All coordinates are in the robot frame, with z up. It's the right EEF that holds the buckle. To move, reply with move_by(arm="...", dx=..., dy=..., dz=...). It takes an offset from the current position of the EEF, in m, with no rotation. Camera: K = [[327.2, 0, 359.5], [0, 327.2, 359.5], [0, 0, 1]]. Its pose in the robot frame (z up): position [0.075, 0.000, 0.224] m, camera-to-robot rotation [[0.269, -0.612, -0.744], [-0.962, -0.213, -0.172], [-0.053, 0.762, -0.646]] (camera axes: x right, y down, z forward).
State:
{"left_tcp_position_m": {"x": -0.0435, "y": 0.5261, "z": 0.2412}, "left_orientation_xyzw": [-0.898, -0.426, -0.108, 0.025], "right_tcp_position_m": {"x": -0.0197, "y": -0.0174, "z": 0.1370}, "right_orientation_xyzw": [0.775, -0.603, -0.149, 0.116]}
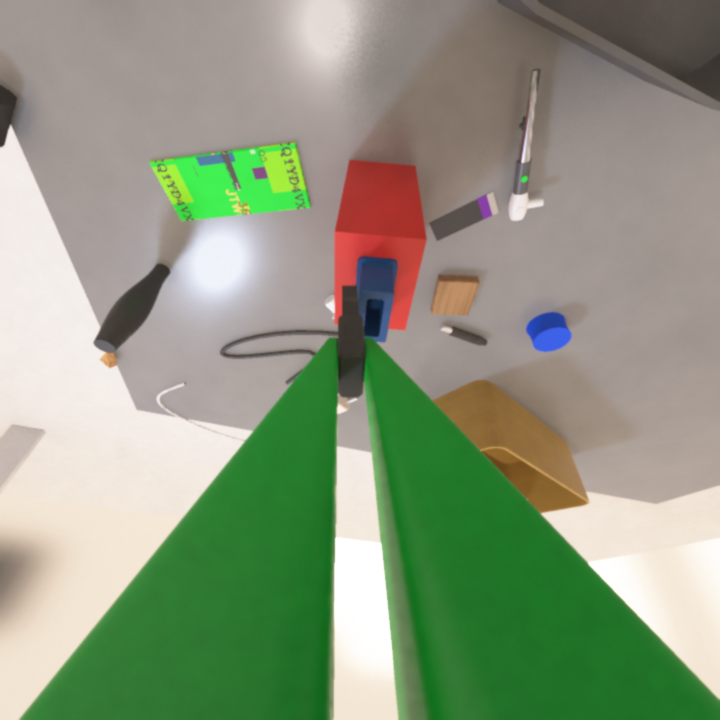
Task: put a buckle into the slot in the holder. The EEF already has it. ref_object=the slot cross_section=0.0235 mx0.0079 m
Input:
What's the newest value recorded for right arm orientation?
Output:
[0.775, -0.603, -0.149, 0.116]

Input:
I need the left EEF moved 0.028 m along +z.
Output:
move_by(arm="left", dx=0.0000, dy=0.0000, dz=0.0280)

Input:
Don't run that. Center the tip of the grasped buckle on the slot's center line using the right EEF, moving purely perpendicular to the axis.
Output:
move_by(arm="right", dx=-0.0061, dy=-0.0131, dz=0.0000)
